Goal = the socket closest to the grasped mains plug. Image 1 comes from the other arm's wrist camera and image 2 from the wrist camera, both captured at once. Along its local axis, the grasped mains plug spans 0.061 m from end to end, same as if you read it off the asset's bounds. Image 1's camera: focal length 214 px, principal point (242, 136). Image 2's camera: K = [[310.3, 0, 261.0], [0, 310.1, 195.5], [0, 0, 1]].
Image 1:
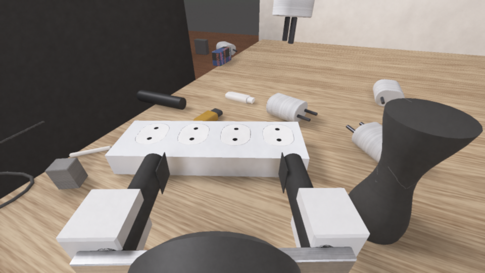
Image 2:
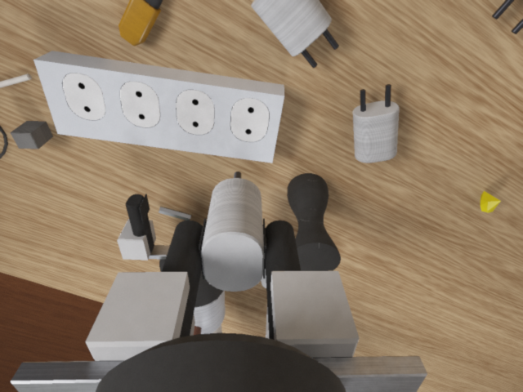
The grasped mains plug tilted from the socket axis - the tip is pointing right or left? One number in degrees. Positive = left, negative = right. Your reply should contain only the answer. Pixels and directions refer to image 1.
3
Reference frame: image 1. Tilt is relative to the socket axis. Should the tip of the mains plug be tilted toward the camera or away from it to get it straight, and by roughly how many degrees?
Away from the camera, 7°
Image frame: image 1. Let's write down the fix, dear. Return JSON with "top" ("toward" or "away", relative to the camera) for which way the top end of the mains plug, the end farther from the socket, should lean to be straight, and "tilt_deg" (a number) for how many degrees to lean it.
{"top": "toward", "tilt_deg": 7}
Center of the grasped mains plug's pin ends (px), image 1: (287, 42)
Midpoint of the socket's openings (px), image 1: (278, 134)
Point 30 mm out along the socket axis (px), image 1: (280, 108)
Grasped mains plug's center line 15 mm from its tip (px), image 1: (290, 20)
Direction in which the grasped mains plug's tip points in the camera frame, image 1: [-0.05, 0.87, 0.49]
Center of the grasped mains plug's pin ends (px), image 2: (238, 188)
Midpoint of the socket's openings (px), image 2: (249, 121)
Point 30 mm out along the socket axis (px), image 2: (246, 139)
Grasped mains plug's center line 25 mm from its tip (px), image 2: (236, 213)
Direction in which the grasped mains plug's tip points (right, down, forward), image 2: [-0.03, -0.55, 0.83]
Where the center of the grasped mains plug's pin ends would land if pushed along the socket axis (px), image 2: (249, 120)
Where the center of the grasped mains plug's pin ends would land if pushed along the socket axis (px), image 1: (278, 134)
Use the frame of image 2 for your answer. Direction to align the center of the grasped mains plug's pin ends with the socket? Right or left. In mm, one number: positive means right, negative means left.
-0.1
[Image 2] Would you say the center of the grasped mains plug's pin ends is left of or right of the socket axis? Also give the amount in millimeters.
0.1 mm right
